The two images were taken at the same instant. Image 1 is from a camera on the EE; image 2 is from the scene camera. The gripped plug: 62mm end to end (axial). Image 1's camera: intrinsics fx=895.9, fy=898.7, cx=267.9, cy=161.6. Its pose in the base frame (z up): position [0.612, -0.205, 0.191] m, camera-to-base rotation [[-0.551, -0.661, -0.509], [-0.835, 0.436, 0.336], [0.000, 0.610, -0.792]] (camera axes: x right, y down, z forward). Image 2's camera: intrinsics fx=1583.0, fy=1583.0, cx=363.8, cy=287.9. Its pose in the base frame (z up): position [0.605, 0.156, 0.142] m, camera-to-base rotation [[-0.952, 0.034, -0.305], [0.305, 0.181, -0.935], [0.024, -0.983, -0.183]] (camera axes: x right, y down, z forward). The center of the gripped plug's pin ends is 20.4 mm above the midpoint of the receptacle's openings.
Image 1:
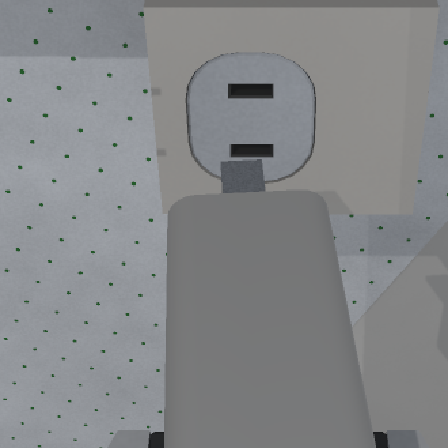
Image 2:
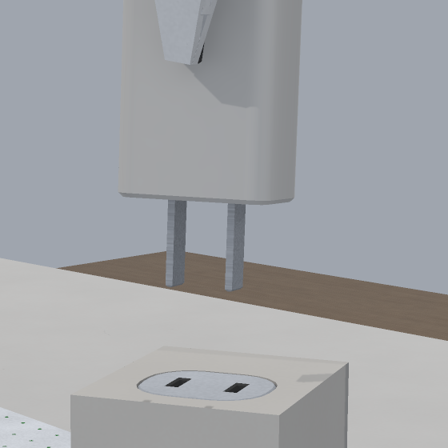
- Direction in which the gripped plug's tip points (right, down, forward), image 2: [-0.04, 0.99, 0.11]
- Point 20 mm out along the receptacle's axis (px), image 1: (249, 194)
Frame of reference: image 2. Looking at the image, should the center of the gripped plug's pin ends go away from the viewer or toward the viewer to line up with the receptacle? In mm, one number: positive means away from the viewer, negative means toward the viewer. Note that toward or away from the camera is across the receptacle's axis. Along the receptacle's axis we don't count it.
1.0
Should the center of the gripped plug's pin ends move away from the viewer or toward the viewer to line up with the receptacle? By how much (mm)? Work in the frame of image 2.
1.0 mm away
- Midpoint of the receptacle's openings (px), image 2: (207, 385)
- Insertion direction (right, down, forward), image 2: [-0.02, 0.98, 0.18]
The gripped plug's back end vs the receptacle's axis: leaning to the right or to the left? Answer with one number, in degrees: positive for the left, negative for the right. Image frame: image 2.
-2
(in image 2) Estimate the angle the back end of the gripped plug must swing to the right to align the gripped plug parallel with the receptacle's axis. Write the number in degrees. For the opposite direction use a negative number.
-2
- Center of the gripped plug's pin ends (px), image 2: (204, 287)
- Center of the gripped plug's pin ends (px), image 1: (241, 194)
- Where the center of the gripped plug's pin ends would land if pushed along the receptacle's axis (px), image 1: (244, 120)
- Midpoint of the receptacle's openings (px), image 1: (251, 121)
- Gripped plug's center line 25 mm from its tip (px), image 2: (208, 163)
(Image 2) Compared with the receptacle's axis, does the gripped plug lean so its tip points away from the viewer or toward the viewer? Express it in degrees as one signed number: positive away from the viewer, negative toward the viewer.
-4
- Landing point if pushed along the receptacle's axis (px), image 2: (203, 386)
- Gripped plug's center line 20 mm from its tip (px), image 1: (249, 286)
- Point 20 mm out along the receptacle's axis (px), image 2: (207, 289)
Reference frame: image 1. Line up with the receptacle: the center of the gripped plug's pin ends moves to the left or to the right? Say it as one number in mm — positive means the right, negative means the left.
1.2
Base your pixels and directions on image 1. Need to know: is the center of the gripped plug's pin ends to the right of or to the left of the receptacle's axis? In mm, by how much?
1.2 mm left
